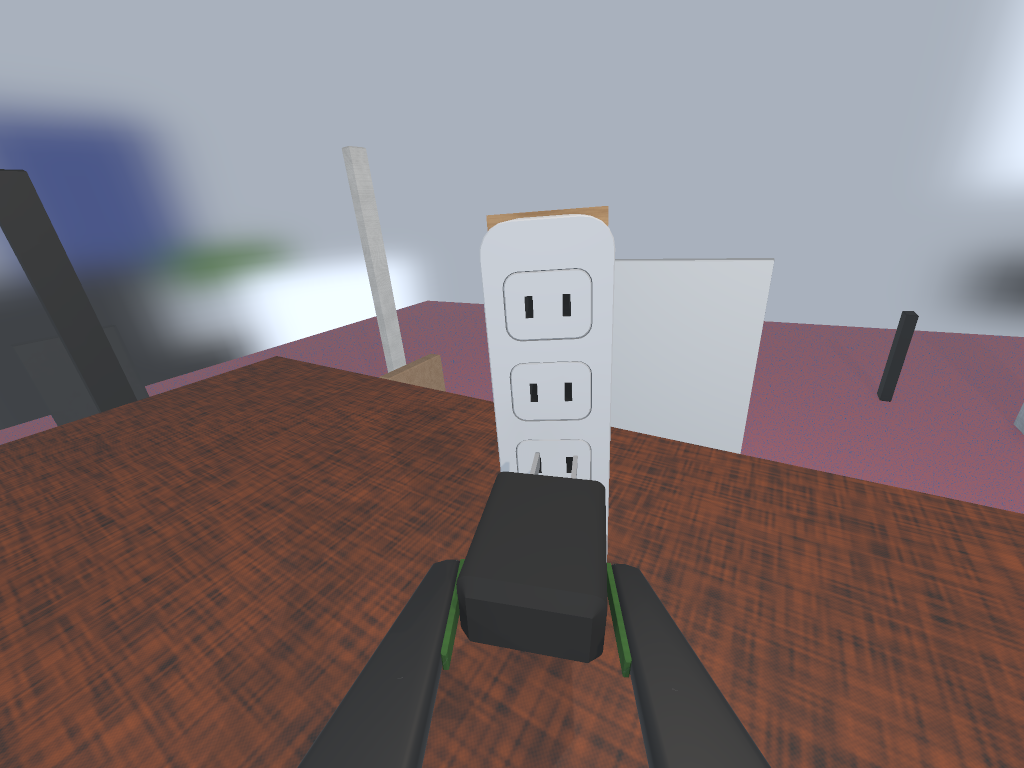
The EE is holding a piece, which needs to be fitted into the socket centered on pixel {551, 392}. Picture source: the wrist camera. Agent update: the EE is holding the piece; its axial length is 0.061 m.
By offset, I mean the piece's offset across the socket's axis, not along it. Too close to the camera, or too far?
Too far.
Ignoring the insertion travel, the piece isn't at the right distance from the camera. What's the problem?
It's too far from the camera.
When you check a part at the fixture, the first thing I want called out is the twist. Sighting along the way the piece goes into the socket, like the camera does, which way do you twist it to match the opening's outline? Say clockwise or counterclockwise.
counterclockwise
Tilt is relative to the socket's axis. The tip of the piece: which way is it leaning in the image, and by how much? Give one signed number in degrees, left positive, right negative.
-6°
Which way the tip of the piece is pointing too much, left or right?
It points too much to the right.
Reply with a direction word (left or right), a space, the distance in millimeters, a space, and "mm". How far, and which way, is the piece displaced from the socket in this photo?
right 1.9 mm
